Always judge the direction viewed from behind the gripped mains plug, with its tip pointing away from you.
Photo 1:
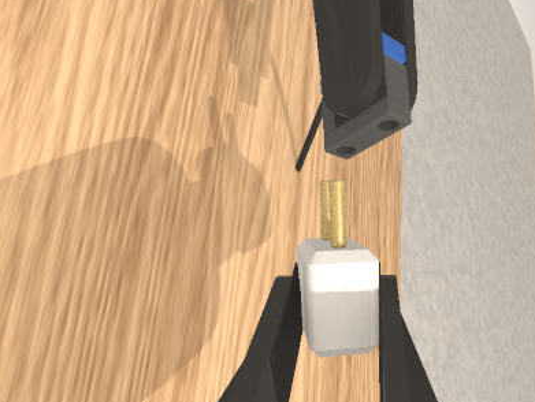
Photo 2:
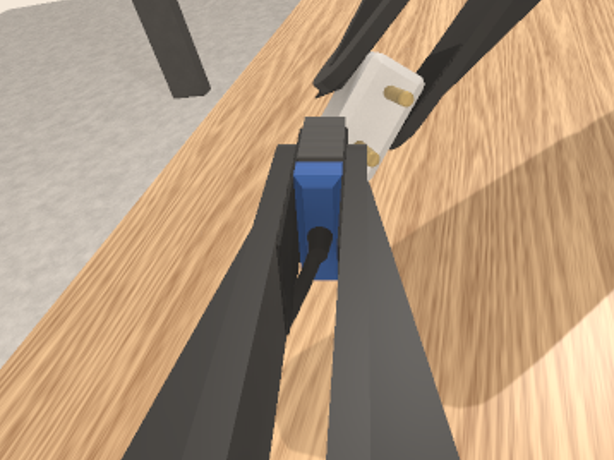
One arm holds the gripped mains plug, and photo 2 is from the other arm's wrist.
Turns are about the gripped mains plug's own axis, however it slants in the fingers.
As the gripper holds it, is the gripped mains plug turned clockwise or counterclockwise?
Clockwise
